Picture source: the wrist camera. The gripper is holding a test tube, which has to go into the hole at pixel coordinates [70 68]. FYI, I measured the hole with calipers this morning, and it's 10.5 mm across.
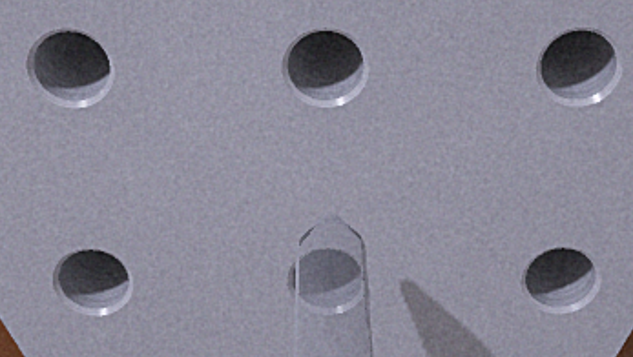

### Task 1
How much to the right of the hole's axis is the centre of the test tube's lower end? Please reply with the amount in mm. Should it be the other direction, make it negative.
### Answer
38

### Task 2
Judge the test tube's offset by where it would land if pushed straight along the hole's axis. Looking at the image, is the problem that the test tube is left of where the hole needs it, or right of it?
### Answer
It's right of it.

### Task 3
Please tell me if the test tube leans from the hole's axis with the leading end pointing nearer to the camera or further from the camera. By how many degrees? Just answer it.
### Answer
Nearer, 1°

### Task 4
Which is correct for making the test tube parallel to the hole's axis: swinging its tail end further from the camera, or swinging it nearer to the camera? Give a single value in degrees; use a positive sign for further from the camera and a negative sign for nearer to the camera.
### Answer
-1

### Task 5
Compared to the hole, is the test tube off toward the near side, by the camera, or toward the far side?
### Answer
Toward the far side, 9 mm.

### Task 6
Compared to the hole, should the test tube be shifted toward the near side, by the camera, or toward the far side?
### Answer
Toward the near side, 9 mm.

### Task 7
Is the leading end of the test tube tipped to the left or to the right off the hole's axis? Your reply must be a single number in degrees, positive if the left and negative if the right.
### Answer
1
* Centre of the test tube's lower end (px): [330, 219]
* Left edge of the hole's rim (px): [32, 60]
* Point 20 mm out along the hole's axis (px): [40, 135]
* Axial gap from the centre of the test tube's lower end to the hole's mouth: 11 mm
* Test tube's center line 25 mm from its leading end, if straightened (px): [328, 328]
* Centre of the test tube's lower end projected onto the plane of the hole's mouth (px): [331, 180]
